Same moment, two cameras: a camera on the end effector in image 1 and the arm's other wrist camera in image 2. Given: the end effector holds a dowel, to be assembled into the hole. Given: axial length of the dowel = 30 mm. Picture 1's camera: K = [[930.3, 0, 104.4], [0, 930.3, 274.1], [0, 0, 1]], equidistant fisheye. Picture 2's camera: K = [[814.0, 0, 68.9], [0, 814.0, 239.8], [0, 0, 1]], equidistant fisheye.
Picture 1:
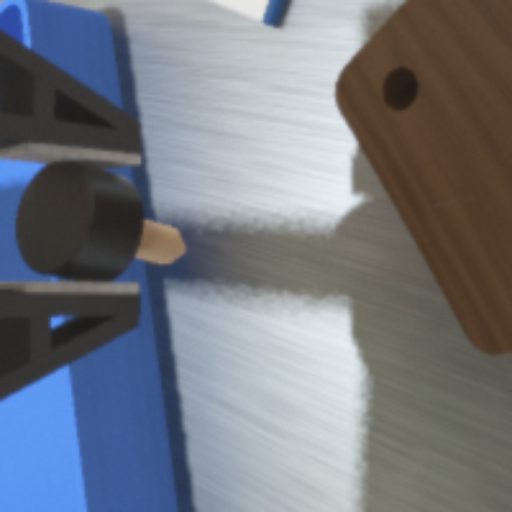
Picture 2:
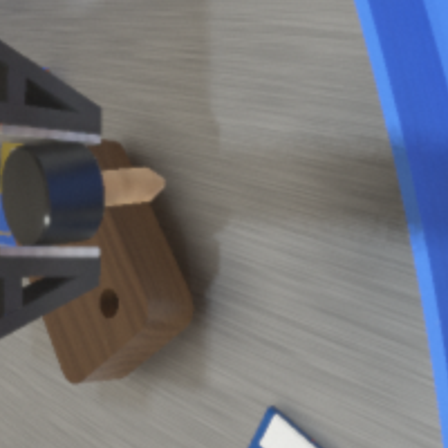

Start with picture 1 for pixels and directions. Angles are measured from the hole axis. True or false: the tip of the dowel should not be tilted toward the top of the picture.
False
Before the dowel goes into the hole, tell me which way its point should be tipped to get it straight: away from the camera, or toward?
Toward
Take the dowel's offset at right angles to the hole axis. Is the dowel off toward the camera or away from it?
away
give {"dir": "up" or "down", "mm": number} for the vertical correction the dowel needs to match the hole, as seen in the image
{"dir": "up", "mm": 32}
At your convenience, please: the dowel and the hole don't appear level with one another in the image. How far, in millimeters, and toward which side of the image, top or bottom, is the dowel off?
Toward the bottom, 32 mm
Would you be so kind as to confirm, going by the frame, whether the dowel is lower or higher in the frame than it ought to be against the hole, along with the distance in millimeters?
Lower, 32 mm
